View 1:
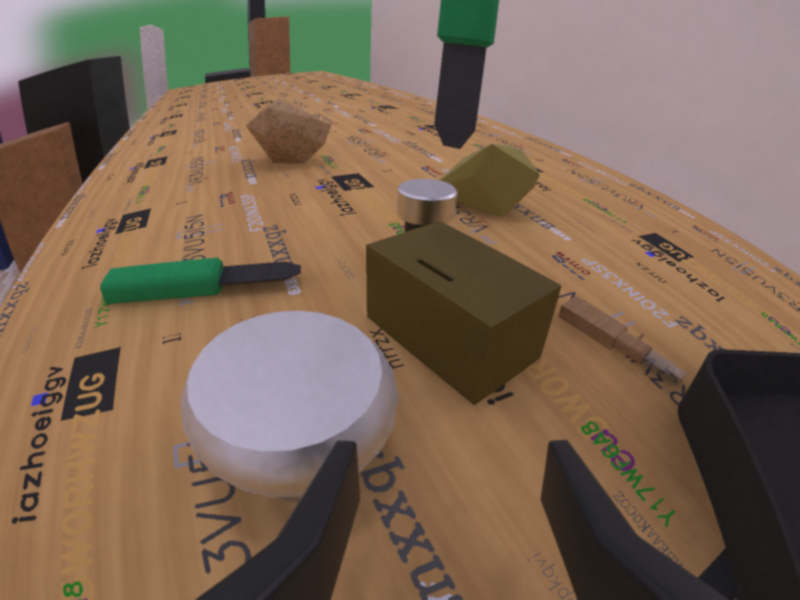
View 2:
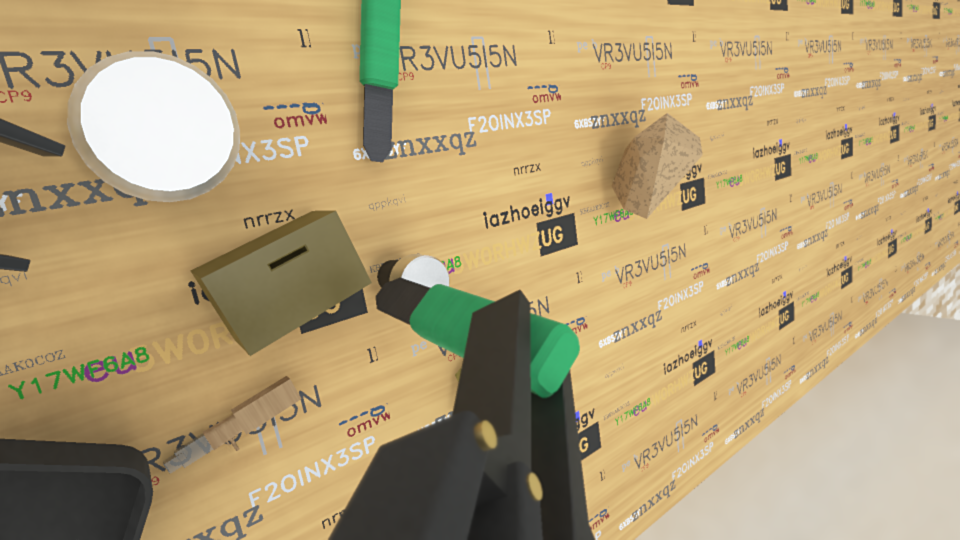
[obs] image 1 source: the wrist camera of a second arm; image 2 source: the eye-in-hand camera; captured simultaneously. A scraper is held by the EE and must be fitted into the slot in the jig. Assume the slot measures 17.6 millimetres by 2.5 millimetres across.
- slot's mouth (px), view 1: [434, 268]
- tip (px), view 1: [451, 147]
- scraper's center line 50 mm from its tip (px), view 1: [468, 17]
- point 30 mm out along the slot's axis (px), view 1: [441, 188]
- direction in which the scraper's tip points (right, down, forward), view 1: [-0.09, 0.84, 0.53]
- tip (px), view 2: [380, 290]
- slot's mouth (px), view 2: [288, 257]
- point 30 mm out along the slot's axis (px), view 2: [310, 263]
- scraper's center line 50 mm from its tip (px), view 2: [446, 316]
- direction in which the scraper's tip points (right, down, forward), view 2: [-0.61, -0.15, 0.78]
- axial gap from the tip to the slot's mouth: 36.6 mm
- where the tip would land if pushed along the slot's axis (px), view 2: [348, 280]
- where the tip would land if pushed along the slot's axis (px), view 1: [444, 233]

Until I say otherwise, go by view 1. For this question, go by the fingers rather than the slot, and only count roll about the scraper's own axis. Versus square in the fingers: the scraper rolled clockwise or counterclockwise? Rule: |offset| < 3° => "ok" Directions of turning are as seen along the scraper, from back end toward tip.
counterclockwise

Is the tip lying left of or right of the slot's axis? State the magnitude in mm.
right, 2.4 mm

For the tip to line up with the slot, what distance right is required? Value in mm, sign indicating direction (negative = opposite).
-2.4

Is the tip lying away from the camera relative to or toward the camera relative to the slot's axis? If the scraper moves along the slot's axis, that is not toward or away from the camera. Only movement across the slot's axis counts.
away

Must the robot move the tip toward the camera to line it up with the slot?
yes

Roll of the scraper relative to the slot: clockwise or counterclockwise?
counterclockwise

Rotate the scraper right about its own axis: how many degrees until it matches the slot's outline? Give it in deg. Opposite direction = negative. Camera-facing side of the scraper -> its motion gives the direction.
-23

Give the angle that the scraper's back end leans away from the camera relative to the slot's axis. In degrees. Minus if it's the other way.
3

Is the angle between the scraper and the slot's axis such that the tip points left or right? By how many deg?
left, 3°
